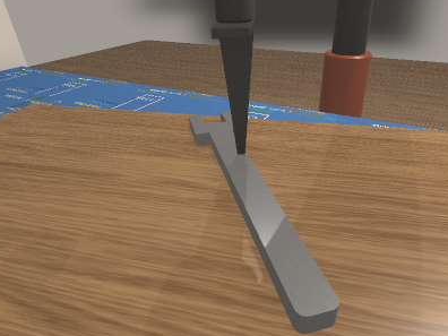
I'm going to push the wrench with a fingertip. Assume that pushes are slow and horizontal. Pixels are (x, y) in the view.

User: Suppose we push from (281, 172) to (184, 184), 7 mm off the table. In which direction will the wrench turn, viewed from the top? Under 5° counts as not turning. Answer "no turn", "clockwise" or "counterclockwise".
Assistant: clockwise
